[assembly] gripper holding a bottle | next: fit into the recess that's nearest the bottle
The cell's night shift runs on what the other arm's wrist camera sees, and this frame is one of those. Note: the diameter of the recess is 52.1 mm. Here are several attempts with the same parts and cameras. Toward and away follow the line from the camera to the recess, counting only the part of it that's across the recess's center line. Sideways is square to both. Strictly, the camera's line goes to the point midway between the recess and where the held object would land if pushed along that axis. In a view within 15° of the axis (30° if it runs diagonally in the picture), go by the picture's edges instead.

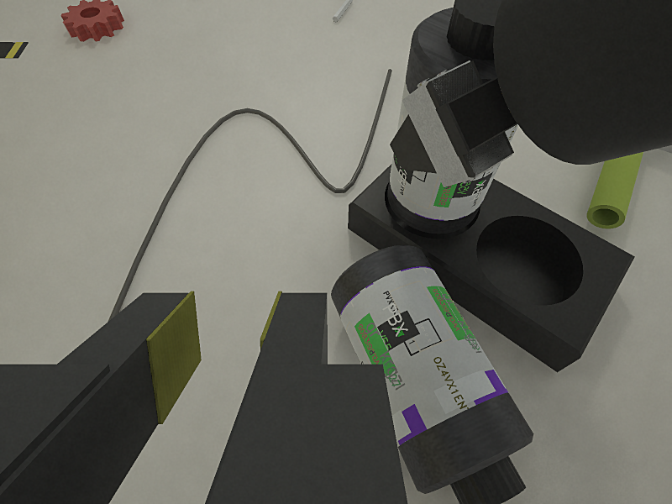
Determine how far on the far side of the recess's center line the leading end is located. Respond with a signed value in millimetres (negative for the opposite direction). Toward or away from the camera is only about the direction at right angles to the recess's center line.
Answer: 0

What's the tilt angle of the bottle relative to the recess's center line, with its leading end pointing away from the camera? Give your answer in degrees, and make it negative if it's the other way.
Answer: 0

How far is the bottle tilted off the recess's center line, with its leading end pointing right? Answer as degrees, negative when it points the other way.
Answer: 0
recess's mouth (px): x=432, y=199
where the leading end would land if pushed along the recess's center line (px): x=432, y=199
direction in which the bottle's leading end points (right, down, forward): [-0.01, 0.53, 0.85]

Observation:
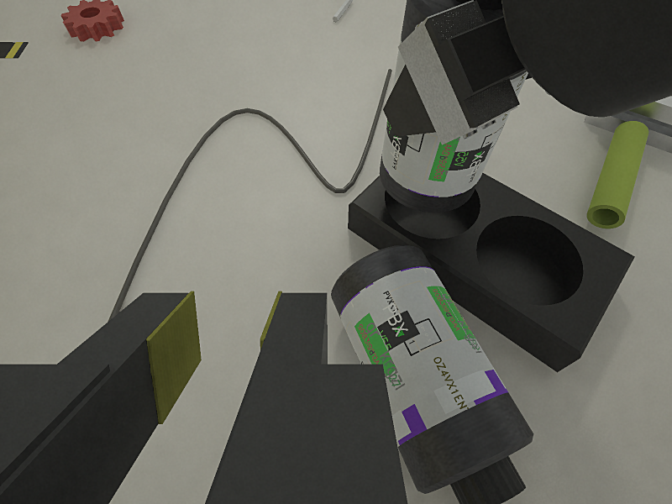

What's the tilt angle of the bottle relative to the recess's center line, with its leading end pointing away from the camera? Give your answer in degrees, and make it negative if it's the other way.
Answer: -2

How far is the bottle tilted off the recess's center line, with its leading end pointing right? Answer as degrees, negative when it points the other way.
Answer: -1
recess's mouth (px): x=432, y=199
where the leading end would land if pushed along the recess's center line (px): x=421, y=196
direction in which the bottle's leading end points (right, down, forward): [-0.04, 0.54, 0.84]

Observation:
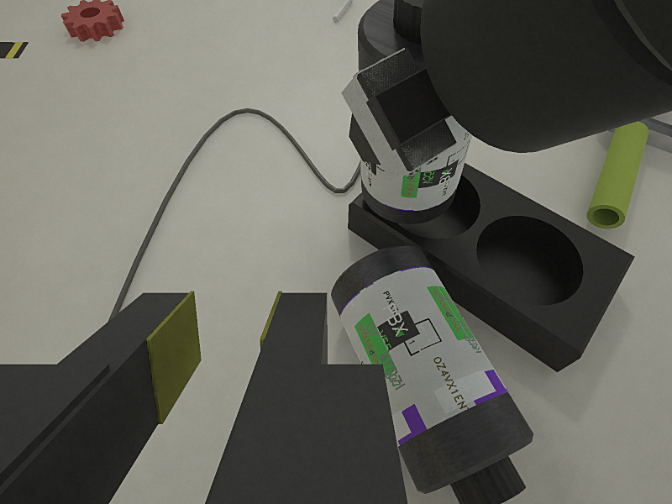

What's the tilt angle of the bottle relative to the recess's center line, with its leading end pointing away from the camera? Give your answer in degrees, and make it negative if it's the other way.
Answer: 3

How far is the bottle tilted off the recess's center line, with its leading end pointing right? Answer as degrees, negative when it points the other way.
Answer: 3
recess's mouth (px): x=432, y=199
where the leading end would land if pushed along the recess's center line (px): x=405, y=196
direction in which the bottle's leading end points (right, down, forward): [0.06, 0.50, 0.87]

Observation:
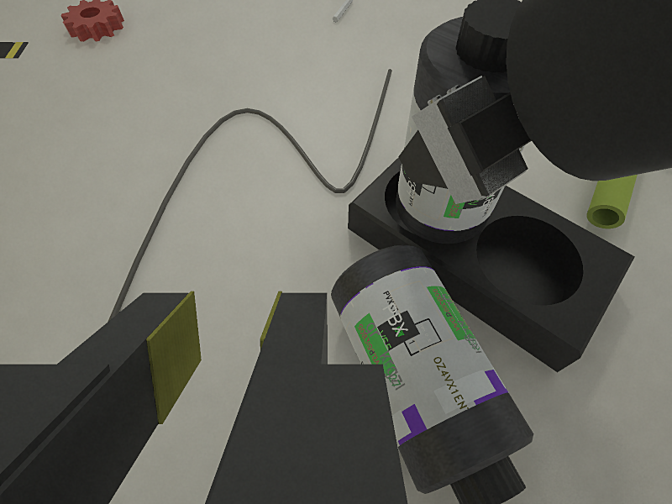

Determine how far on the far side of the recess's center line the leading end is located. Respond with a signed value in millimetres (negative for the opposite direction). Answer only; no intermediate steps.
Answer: -4

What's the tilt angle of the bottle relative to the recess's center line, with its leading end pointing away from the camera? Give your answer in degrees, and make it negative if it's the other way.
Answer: 1

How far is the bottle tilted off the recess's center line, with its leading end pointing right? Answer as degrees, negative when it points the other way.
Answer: 1
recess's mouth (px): x=432, y=199
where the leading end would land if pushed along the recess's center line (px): x=441, y=207
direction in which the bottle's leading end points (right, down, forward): [0.01, 0.52, 0.85]

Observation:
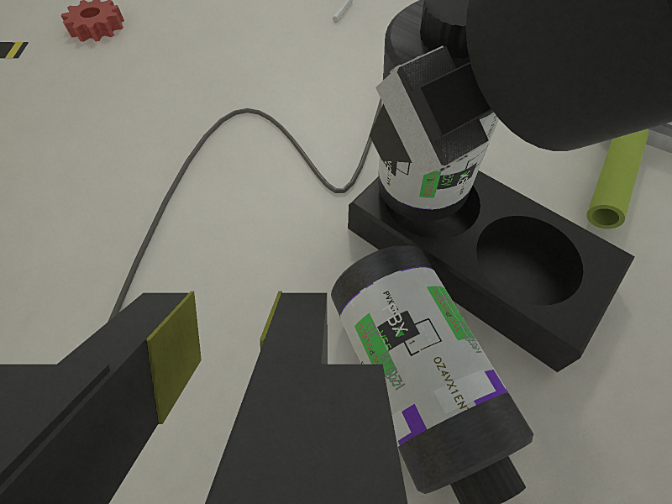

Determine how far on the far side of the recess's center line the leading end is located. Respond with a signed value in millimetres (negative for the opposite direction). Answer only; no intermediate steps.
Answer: 5

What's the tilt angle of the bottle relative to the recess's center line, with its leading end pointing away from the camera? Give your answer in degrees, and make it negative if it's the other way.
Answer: 7

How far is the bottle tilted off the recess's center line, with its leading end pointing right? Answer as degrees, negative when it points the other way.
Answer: 1
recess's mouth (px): x=432, y=199
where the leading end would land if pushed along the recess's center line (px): x=421, y=189
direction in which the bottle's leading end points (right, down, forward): [0.05, 0.44, 0.90]

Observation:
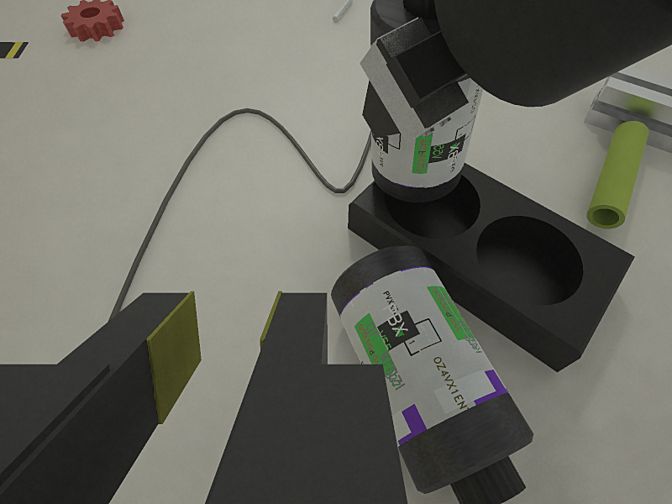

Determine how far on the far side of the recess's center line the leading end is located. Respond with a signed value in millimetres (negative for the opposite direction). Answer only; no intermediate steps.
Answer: 14

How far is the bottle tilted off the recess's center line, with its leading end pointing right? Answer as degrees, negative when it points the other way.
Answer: 4
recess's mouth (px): x=432, y=199
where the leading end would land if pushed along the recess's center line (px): x=414, y=175
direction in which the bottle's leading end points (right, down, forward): [0.07, 0.54, 0.84]

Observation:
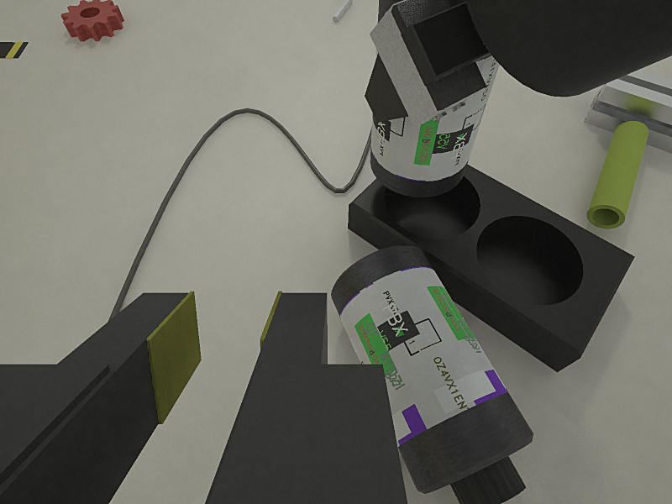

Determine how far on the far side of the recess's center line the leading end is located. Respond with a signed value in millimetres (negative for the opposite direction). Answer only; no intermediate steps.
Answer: 7

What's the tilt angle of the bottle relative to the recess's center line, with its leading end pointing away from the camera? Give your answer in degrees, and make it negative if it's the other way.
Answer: -1

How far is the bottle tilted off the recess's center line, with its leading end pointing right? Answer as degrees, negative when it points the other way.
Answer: 2
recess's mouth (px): x=432, y=199
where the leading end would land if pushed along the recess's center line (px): x=412, y=184
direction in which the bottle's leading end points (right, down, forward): [0.02, 0.55, 0.83]

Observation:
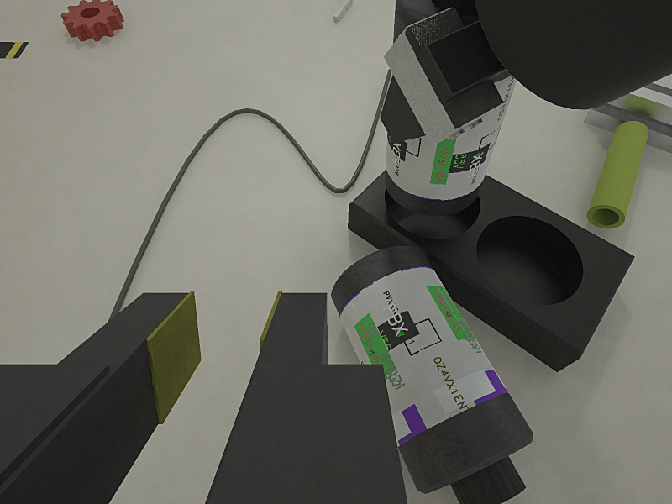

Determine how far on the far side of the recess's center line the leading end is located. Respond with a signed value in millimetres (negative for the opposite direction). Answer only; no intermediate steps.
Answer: 1

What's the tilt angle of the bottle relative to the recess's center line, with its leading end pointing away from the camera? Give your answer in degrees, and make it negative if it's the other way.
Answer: -2

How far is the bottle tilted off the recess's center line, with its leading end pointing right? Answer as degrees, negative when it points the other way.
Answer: 4
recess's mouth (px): x=432, y=199
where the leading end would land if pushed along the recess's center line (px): x=427, y=196
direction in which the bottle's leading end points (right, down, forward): [0.04, 0.57, 0.82]
